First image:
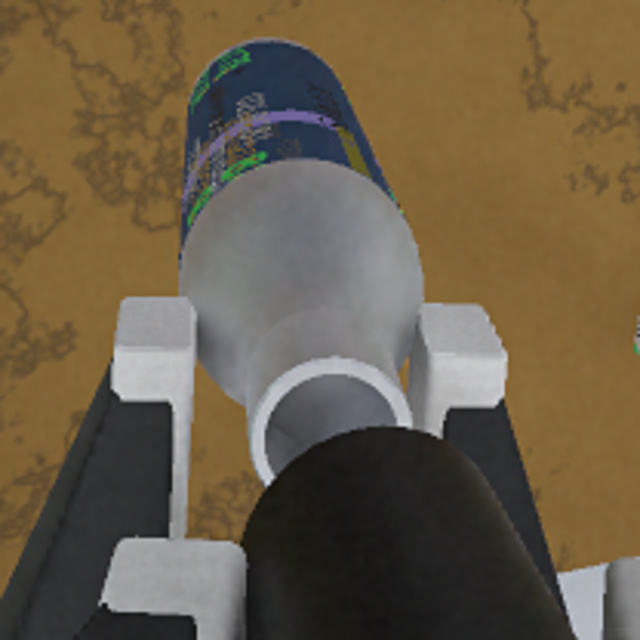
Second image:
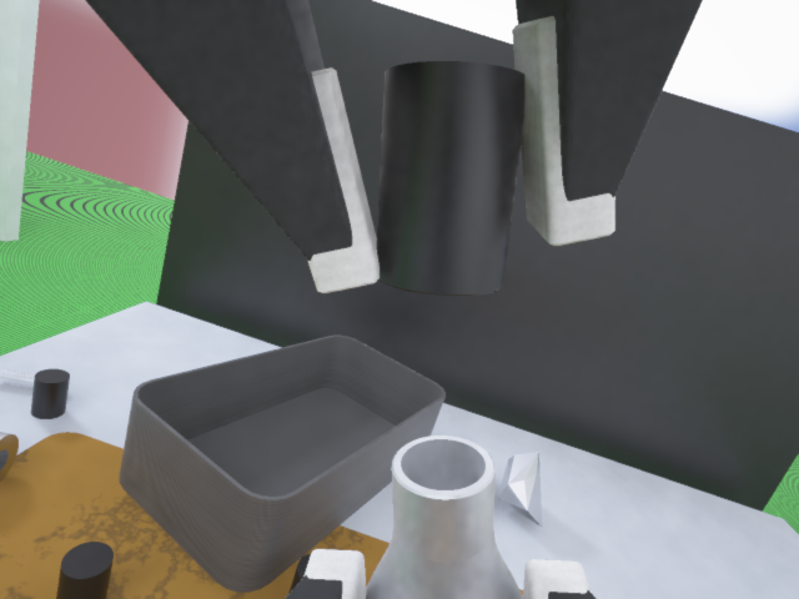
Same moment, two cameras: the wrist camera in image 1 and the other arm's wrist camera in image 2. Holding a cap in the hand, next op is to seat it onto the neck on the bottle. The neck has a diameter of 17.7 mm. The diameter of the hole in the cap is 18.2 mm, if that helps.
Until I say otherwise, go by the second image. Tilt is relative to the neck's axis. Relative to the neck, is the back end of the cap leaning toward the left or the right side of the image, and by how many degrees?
Toward the right side, 5 degrees
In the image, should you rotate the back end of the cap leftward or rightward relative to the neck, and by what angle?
Leftward, 5°
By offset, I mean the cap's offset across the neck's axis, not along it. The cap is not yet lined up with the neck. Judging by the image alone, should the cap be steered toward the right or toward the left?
Toward the right
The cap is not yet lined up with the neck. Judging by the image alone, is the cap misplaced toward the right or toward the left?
Toward the left
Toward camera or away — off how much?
7.9 mm away from the camera.
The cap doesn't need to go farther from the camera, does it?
No, it doesn't.
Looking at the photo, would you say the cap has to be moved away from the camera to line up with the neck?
No
